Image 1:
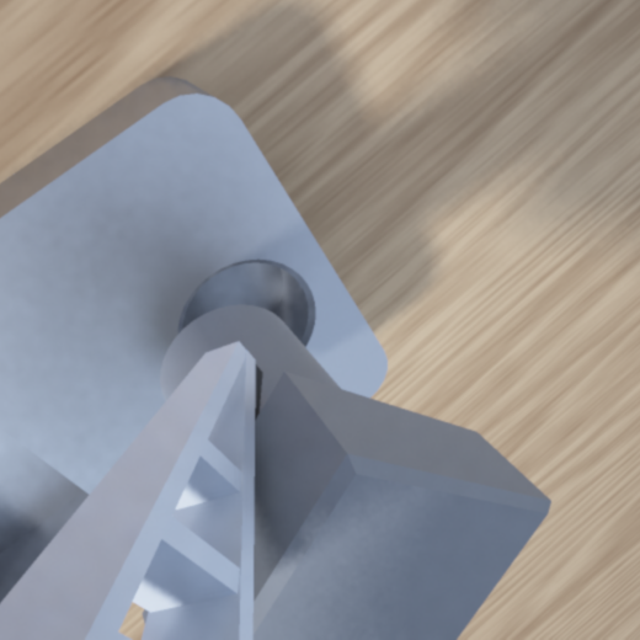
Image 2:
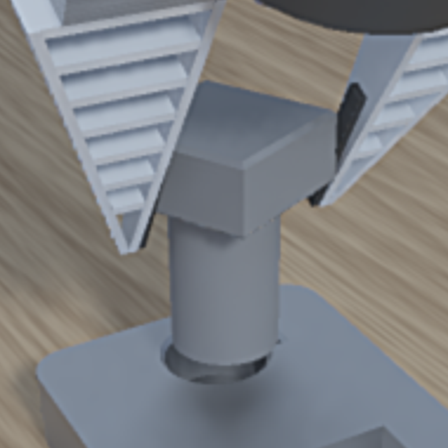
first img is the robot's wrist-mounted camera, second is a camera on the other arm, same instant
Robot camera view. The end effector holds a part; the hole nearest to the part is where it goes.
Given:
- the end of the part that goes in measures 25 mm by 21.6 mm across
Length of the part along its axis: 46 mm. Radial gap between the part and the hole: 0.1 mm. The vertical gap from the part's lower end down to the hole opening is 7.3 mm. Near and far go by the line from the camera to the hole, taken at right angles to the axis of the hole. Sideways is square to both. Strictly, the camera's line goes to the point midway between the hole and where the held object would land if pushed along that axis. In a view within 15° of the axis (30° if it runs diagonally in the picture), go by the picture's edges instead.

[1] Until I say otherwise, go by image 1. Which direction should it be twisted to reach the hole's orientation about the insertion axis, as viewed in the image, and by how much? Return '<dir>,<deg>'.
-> clockwise,27
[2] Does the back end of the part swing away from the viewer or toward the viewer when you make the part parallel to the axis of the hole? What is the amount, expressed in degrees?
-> Toward, 2°
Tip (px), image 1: (230,367)
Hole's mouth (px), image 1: (249,326)
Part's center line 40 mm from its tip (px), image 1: (356,566)
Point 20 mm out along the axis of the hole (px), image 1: (293,392)
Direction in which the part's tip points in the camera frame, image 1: [-0.44, -0.44, 0.79]
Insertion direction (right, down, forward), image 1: [-0.40, -0.43, 0.81]
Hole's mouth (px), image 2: (216,351)
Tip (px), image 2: (225,336)
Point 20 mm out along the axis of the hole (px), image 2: (213,268)
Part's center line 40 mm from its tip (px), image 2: (223,148)
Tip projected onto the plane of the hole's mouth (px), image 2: (225,366)
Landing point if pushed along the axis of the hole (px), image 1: (218,344)
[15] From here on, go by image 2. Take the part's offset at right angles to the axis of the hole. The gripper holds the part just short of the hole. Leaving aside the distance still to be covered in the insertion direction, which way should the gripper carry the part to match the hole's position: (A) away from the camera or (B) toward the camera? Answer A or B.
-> A
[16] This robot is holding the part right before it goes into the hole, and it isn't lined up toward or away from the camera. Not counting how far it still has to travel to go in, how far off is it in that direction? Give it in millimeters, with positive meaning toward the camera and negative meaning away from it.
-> +5.7 mm
